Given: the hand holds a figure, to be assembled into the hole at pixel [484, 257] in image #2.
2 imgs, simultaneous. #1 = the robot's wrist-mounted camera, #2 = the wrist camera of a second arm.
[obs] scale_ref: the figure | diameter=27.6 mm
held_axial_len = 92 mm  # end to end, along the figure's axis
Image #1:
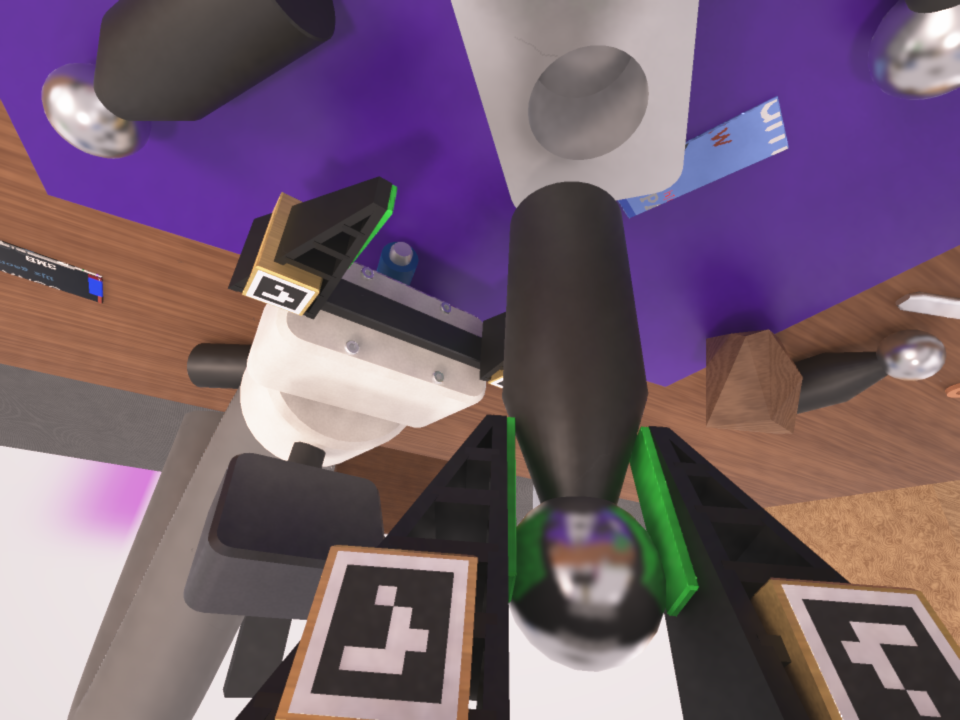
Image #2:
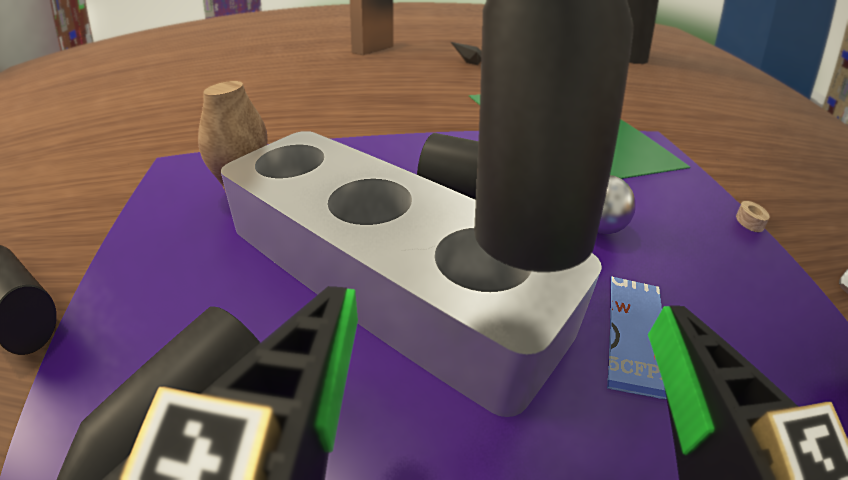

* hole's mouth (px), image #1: (586, 109)
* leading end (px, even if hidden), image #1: (564, 227)
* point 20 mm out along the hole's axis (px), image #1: (591, 165)
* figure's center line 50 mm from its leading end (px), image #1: (573, 406)
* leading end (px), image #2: (534, 235)
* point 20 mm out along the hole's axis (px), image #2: (491, 196)
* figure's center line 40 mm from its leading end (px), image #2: (555, 58)
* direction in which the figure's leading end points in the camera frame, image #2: [0.02, 0.82, 0.58]
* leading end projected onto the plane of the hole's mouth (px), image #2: (520, 299)
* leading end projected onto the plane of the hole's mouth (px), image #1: (563, 172)
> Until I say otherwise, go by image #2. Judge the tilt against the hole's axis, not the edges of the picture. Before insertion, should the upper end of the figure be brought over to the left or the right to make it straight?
right
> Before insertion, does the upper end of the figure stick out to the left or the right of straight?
left
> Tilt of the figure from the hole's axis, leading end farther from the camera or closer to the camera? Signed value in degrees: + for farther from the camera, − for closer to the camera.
-2.3
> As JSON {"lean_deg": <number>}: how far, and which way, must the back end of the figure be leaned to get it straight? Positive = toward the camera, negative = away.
{"lean_deg": 2.3}
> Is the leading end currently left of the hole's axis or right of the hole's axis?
right
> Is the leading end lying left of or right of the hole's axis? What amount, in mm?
right, 12 mm
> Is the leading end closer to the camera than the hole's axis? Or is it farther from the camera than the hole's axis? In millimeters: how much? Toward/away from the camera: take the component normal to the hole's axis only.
closer, 14 mm
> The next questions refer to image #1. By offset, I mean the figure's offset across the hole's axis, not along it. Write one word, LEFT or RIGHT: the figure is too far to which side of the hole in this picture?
LEFT
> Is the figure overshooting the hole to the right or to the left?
left
